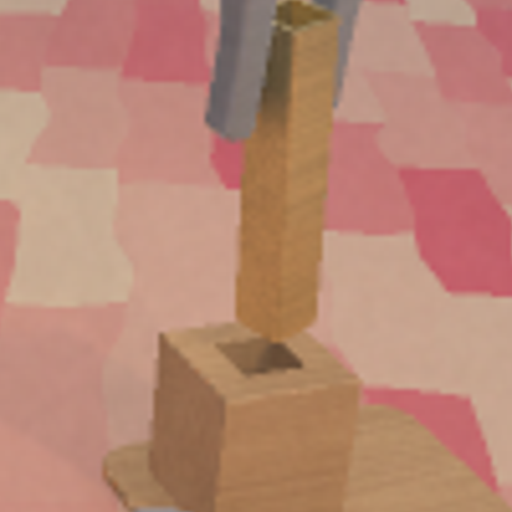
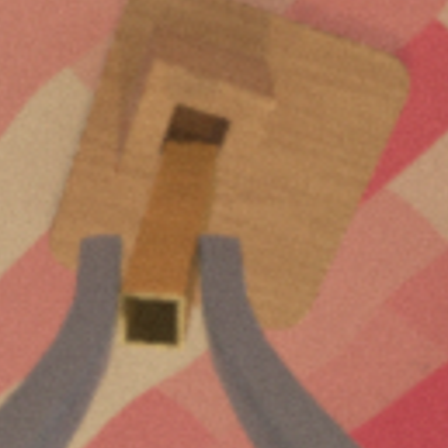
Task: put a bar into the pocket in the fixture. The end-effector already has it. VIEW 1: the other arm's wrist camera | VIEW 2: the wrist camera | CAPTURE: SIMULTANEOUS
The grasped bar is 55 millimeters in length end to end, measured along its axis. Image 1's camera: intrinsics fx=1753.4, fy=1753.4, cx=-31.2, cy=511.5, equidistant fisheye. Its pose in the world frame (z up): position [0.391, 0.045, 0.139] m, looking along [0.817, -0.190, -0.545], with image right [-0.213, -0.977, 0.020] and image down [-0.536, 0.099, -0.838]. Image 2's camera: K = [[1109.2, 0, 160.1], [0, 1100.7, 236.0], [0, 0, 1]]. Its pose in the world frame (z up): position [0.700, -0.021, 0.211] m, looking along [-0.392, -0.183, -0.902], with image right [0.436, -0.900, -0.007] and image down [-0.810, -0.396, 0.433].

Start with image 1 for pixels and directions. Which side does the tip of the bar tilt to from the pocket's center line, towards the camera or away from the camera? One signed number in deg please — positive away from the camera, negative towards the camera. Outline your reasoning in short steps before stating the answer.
If it were straight, the bar would be seen about 64° from end-on
It's seen about 56° from end-on
Its tail end leans 64 - 56 = 8° towards the camera, so its tip points away from the camera
=> +8

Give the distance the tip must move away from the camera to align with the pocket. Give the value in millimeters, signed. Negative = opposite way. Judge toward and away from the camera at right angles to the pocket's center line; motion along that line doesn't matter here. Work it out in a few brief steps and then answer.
Image 1: tip at [275, 320], pocket at [259, 355]
Image 2: tip at [191, 166], pocket at [194, 137]
Let g be the gap along the axis, d the offset away from image 1's camera, and s the offset to the right in image 1
s ≈ 1.8 mm
In image 1 it looks 6.0 mm out along the axis: 0.89 g + 0.46 d = 6.0
In image 2 it looks -0.9 mm across the axis (right is positive): 0.8 d + 0.59 s = -0.9
Solving: g = 8.0 mm, d = -2.5 mm
=> +2.5

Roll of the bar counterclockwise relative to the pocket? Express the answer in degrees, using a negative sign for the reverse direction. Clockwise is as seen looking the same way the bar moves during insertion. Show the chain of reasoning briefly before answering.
Across its tip, its midline runs from [253, 307] to [297, 333]
Matched to the pocket, that would run from [261, 304] to [289, 336]
So it's rolled about 18° counterclockwise
=> +18

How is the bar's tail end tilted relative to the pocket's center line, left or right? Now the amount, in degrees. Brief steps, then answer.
Tip at [275, 320]
50 mm back along its center line: [292, 44]
If it were straight, that would be at [306, 30]
The difference has a component of 11.9 px left
At about 6.61 px/mm, that's 11.9 / 6.61 = 1.8 mm
Its tail end leans asin(1.8 / 50) = 2° that way, so its tip points right
=> left, 2 degrees

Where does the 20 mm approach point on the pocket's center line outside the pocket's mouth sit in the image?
[272, 247]

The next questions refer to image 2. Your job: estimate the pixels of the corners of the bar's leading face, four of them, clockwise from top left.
[166, 141], [217, 144], [216, 191], [165, 187]

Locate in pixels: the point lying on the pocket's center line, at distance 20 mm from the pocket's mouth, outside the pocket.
[196, 175]

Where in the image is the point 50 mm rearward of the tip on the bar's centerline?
[156, 303]

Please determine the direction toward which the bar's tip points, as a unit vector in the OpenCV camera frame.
[0.13, -0.48, 0.87]

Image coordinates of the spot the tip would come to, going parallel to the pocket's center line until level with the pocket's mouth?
[190, 151]

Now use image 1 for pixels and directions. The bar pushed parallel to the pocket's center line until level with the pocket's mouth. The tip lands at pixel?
[270, 363]

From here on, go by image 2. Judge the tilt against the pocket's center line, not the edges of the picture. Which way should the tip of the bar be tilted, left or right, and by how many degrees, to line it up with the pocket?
Left, 7 degrees

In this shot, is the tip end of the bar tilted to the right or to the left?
It's tilted to the right.
